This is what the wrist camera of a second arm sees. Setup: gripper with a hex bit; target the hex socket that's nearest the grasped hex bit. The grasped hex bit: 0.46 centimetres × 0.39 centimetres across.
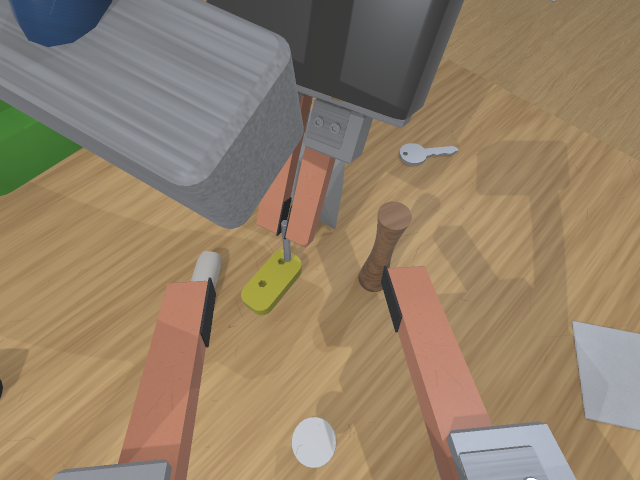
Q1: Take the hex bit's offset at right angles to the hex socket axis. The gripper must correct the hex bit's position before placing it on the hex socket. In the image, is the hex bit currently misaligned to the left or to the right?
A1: To the right
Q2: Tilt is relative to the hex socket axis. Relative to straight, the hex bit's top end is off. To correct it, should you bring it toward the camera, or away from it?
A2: toward
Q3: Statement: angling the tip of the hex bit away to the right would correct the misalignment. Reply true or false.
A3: true
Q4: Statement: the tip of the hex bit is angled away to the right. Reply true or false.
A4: false
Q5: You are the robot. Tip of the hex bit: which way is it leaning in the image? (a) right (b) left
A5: b
